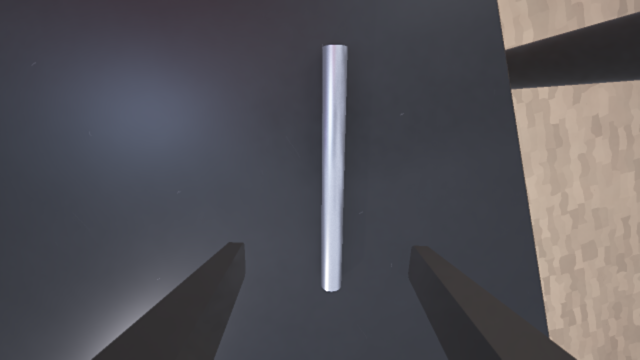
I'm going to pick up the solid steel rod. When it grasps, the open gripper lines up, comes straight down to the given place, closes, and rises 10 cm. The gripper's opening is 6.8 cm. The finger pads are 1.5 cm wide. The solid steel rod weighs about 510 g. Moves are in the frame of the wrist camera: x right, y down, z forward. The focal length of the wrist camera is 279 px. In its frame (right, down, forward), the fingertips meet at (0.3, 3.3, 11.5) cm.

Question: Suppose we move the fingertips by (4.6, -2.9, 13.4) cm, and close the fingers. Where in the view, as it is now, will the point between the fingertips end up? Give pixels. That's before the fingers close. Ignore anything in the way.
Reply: (375, 183)

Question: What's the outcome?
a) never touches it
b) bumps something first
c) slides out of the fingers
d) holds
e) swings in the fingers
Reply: b

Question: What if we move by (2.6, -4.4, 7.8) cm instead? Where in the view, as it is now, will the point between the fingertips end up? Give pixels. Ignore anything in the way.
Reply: (362, 163)

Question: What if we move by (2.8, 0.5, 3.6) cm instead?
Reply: (377, 249)
